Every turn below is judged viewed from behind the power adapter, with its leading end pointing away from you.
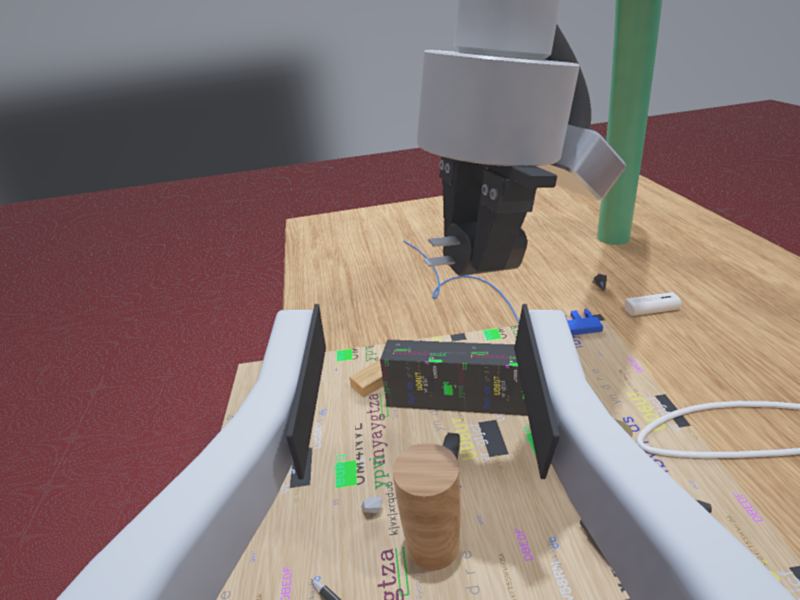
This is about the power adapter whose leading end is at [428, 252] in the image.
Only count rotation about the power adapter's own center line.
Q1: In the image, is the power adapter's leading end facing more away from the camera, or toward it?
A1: Toward
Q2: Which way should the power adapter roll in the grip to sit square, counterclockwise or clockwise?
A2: Clockwise
